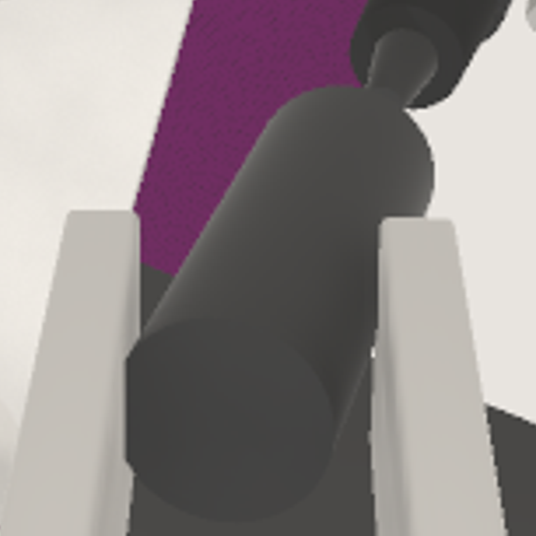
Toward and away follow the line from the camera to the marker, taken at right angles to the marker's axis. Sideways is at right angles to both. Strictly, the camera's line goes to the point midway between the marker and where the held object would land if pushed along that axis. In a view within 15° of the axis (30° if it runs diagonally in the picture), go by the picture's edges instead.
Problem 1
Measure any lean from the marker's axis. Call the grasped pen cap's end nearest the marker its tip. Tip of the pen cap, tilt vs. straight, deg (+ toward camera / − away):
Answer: -10°
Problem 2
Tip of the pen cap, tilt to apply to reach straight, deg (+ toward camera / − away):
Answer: 10°
